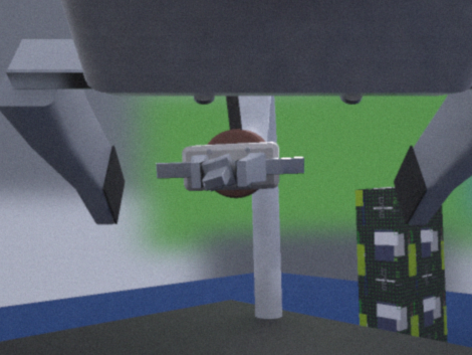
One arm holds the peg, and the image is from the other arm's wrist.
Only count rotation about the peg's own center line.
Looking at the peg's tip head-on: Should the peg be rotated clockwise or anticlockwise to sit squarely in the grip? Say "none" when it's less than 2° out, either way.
clockwise
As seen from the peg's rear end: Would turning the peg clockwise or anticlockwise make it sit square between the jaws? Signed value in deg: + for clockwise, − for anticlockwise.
-15
